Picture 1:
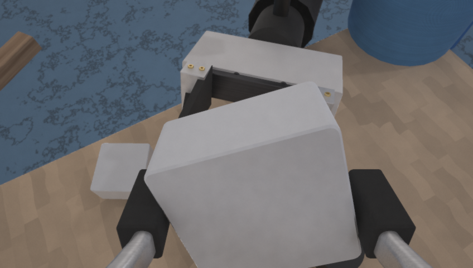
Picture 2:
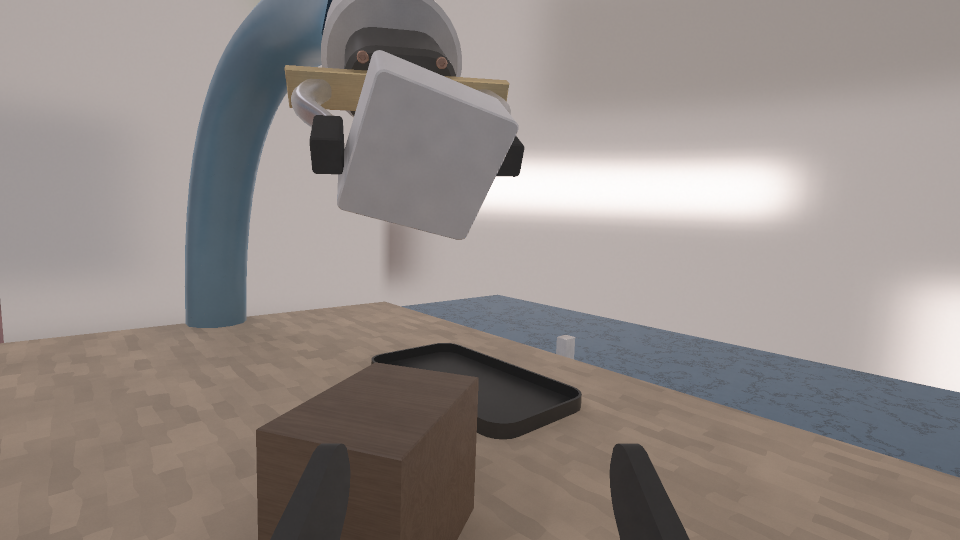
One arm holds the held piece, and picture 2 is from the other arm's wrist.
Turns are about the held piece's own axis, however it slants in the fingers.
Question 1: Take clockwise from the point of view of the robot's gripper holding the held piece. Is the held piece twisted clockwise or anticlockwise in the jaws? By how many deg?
anticlockwise, 18°

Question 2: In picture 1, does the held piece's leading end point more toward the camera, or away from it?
away
